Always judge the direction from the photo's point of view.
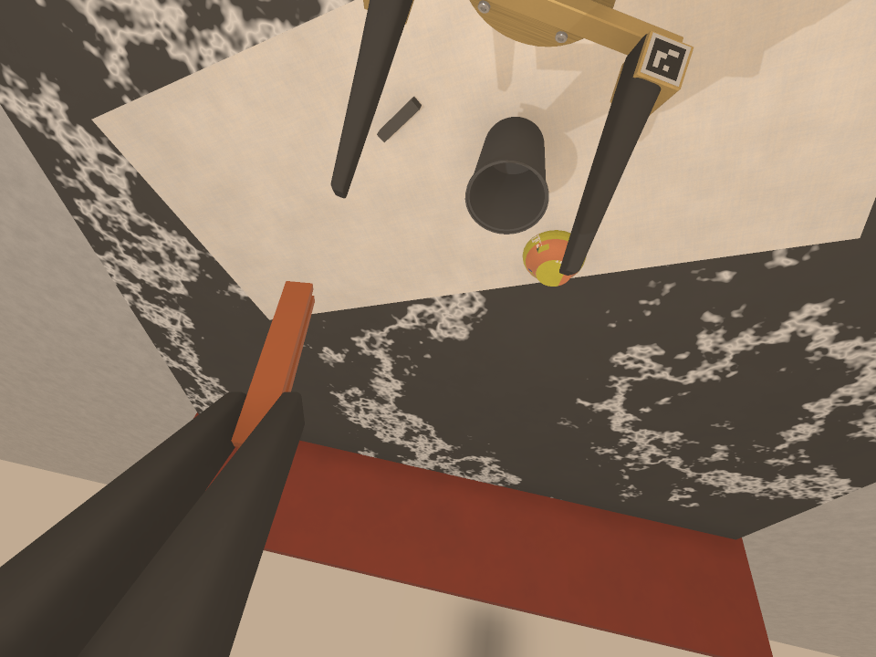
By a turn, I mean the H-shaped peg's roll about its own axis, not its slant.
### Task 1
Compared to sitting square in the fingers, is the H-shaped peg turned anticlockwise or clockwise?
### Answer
Clockwise

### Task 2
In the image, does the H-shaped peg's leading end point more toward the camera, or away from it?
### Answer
Away
